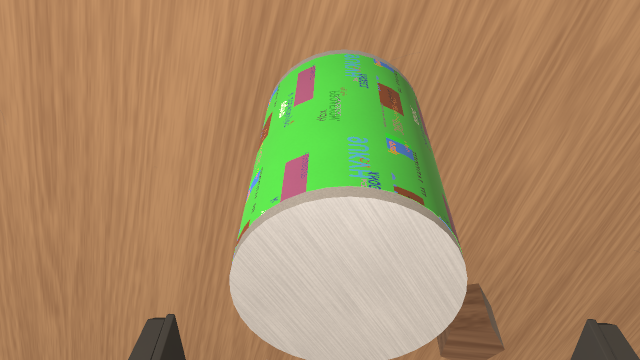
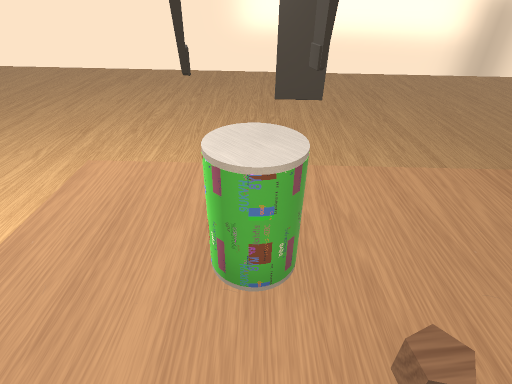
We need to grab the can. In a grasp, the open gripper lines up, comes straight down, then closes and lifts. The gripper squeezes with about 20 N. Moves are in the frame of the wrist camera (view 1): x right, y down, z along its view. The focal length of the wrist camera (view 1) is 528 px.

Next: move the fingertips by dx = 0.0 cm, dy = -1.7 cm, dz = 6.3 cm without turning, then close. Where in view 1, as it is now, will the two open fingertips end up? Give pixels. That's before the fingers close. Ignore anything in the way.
(229, 232) and (485, 234)

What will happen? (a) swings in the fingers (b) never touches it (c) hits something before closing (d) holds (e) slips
d

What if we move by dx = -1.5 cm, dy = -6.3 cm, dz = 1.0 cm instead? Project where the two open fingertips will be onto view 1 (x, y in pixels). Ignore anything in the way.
(131, 61) and (494, 61)

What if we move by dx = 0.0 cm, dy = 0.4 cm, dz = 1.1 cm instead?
(193, 338) and (553, 343)

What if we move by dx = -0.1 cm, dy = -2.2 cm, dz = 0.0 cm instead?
(178, 237) and (571, 241)
